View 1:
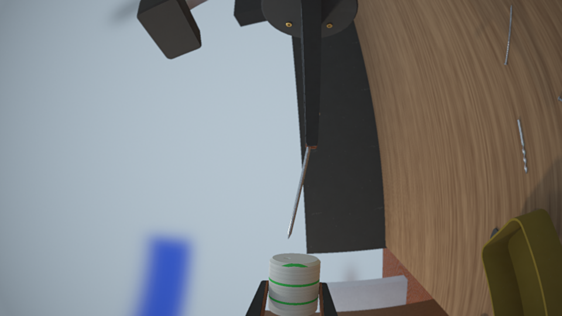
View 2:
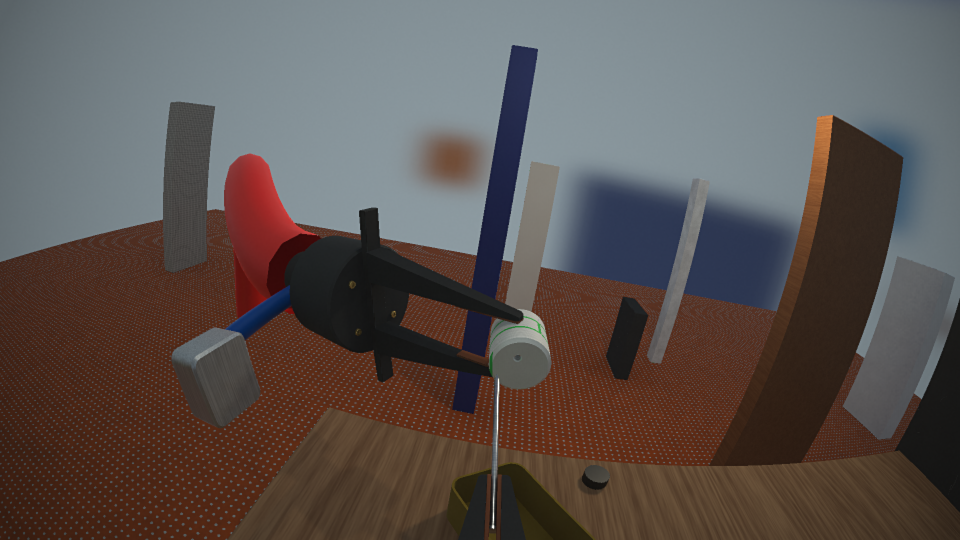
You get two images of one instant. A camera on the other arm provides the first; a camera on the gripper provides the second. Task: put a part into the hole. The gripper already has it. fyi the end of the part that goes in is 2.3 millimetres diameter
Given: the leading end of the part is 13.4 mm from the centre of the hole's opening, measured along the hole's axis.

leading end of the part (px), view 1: (288, 239)
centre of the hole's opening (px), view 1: (287, 258)
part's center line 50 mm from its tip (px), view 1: (307, 152)
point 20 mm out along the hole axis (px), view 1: (288, 225)
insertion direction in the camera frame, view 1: [-0.04, 0.98, -0.21]
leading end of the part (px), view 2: (496, 374)
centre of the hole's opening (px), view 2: (517, 358)
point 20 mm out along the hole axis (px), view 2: (519, 382)
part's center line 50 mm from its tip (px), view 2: (494, 470)
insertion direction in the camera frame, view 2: [0.04, -0.32, 0.95]
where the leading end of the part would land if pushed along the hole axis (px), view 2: (497, 358)
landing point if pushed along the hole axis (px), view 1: (287, 262)

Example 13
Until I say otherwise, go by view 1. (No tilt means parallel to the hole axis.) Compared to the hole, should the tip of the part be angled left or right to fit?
Right.

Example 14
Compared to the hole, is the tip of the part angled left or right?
Left.

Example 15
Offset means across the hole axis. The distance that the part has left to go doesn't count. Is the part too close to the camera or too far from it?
Too close
